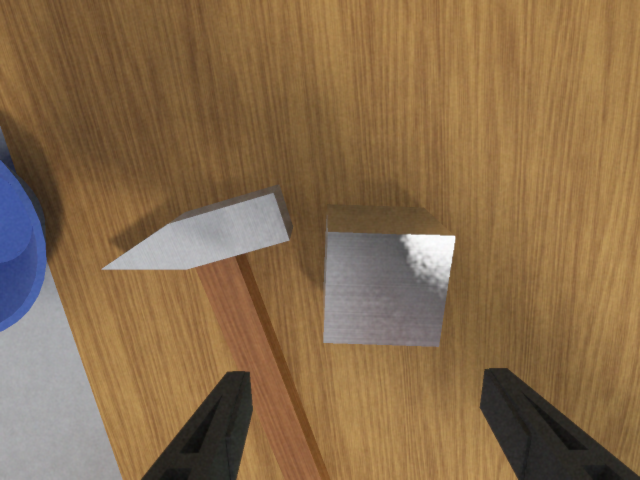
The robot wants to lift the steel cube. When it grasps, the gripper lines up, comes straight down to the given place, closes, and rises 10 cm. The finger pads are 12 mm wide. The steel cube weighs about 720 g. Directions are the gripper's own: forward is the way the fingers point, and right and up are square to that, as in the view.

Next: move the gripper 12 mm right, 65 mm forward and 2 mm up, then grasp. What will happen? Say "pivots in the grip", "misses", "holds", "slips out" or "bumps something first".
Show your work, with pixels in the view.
Open fingertips: (306, 280) and (449, 278)
Their height above the table: 28 mm
Way in: clear.
The fingers overlap it by 18 mm from their tips.
Width at the pads: 45 mm
Once gripped, the pads press on it head-on.
Weight: about 720 g
Center of mass: (378, 269), 3 mm horizontally from the middle of where it's gripped
The pads can hold that.
Answer: holds

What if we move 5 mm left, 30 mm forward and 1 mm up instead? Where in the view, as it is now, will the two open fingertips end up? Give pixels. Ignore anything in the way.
(253, 328) and (432, 325)

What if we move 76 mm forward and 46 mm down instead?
(286, 363) and (410, 362)

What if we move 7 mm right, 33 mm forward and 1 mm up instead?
(288, 321) and (464, 319)
